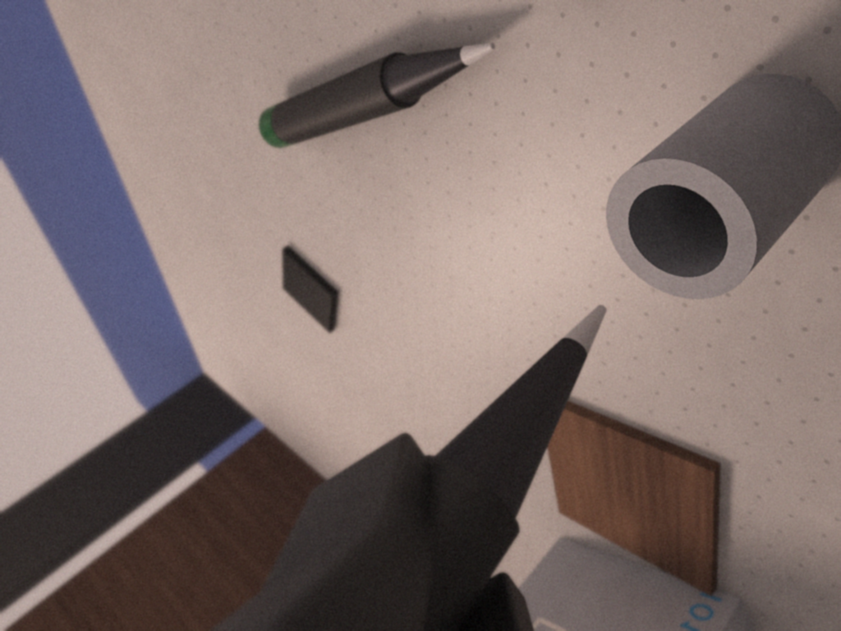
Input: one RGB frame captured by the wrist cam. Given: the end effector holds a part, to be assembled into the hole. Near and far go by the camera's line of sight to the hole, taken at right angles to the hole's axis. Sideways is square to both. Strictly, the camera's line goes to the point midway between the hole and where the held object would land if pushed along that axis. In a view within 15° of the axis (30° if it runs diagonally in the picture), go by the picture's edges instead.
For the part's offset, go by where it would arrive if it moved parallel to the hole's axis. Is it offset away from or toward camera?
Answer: Toward

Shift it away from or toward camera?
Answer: Away

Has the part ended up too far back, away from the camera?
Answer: No

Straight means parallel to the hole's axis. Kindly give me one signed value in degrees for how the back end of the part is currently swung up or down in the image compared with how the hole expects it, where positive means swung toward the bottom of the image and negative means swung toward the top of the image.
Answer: +8°

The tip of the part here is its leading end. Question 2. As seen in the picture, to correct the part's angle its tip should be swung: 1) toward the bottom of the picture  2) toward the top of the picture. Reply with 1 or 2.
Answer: 1
